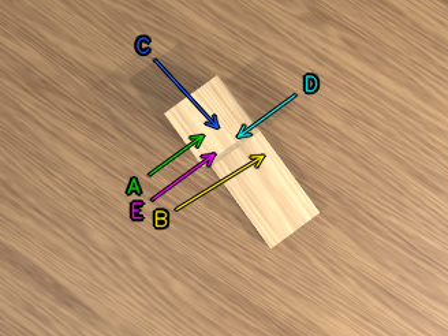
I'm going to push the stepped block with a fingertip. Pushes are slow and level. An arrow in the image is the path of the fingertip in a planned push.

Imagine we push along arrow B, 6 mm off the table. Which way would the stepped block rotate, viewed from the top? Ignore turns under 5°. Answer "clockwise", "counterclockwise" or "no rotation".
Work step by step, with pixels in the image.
The push goes from [176, 209] to [263, 156].
In the image, it goes mostly right.
The center of mass is at [229, 142].
The push's line passes below the center of mass.
Pushing right, below the center of mass, turns it counterclockwise.
Answer: counterclockwise
